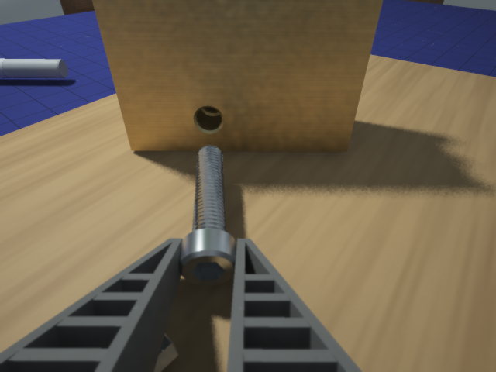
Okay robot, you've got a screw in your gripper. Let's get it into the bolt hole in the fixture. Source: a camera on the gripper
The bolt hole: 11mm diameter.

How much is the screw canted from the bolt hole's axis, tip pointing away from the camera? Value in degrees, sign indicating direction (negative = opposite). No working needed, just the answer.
-1

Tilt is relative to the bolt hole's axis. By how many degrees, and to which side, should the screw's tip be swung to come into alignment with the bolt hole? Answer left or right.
5 degrees, right

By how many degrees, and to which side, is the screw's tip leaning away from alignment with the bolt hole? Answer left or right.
5 degrees, left

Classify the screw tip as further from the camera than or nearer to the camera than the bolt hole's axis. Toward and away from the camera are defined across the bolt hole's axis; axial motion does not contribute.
further

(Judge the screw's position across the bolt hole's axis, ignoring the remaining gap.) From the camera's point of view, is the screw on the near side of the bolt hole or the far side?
The far side.
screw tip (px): [210, 155]
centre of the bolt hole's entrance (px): [208, 120]
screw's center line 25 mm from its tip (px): [209, 199]
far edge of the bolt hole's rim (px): [206, 131]
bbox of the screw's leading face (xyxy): [197, 145, 222, 165]
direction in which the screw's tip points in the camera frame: [-0.08, -0.65, 0.76]
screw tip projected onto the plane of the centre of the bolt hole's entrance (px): [214, 129]
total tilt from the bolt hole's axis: 5°
